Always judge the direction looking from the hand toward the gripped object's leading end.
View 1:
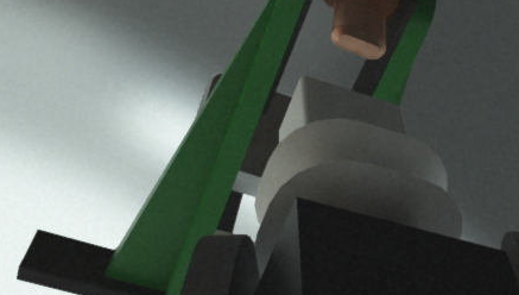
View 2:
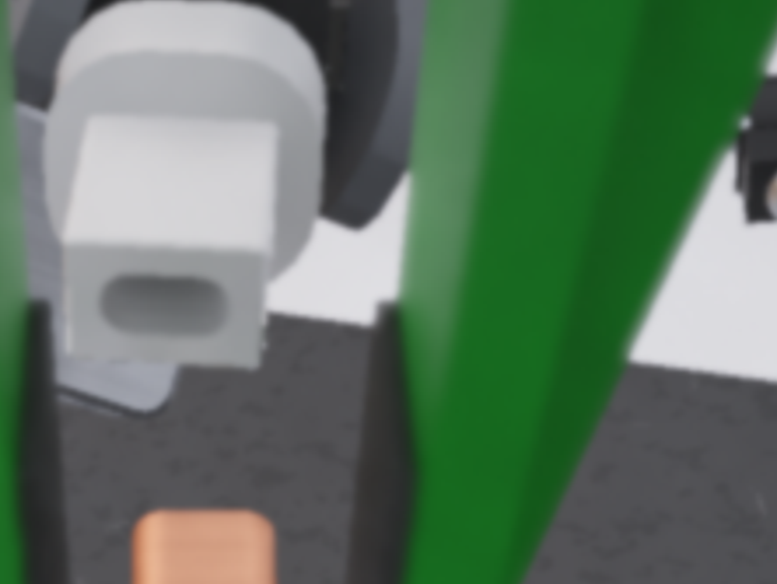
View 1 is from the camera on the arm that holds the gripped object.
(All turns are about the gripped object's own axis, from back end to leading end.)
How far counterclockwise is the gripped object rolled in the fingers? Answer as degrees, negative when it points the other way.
-24
